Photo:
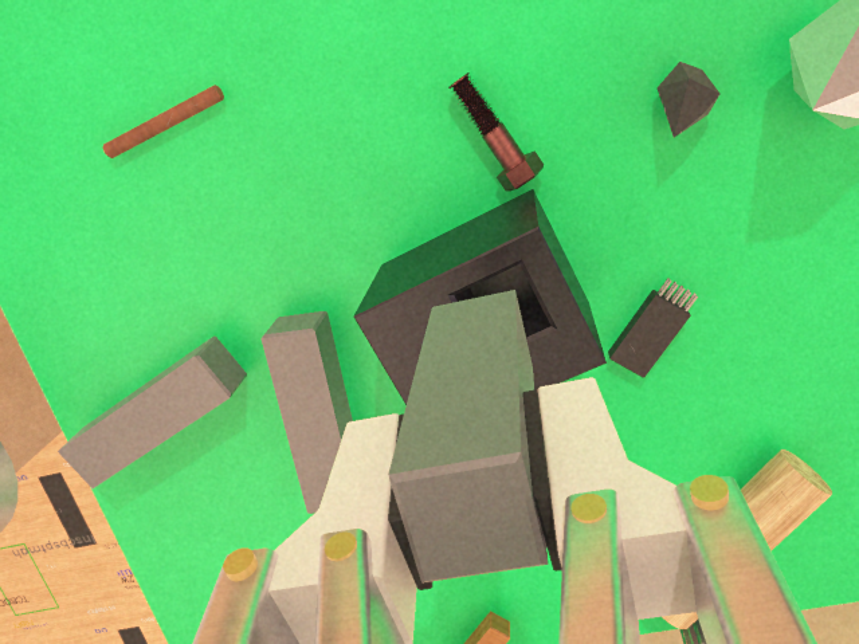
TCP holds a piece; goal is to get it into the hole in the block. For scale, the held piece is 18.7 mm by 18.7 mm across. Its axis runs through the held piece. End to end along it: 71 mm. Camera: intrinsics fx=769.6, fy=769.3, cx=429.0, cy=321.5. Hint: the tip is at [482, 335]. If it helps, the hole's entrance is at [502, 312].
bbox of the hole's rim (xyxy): [453, 265, 551, 357]
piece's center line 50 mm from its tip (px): [474, 448]
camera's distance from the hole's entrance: 21.0 cm
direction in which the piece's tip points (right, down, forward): [0.09, -0.36, 0.93]
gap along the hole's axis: 36.5 mm
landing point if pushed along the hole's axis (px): [487, 285]
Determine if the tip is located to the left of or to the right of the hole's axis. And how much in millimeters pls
left, 4.5 mm
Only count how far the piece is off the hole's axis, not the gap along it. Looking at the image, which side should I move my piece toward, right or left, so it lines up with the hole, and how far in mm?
Right, 4.5 mm
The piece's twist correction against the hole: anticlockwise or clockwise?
The twist correction is anticlockwise.
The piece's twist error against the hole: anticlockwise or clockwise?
The twist error is clockwise.
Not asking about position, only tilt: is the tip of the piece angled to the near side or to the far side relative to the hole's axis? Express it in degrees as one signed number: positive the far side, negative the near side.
0
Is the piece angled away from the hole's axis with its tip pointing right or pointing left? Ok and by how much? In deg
0°
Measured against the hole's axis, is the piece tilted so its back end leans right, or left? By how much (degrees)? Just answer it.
0°
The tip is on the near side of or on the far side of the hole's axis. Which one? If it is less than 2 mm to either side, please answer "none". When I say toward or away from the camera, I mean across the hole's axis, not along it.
near side
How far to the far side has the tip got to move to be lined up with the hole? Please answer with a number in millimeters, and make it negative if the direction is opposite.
+7.5
